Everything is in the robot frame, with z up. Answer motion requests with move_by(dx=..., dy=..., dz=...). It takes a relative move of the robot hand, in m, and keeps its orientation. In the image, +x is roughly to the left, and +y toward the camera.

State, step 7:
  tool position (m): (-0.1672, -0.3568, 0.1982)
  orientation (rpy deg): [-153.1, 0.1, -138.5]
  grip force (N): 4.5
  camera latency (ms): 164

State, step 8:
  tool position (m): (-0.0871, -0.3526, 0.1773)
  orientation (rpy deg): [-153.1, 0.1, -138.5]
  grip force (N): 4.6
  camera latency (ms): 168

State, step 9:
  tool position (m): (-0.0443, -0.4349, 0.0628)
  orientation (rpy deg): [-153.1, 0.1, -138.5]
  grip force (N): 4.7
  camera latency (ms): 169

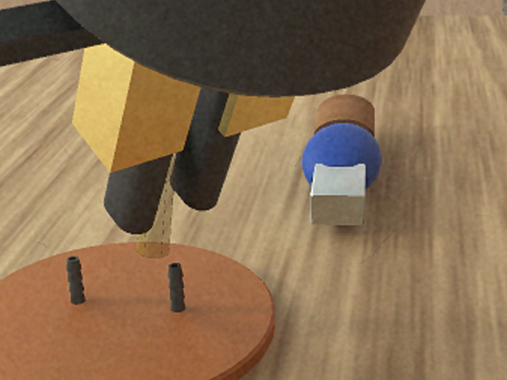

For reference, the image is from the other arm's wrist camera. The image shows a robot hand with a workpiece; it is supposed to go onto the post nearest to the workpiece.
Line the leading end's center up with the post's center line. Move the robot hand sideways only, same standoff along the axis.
move_by(dx=-0.0060, dy=0.0010, dz=0.0000)
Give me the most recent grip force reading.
4.7 N
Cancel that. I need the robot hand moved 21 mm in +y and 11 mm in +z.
move_by(dx=0.0000, dy=0.0210, dz=0.0110)
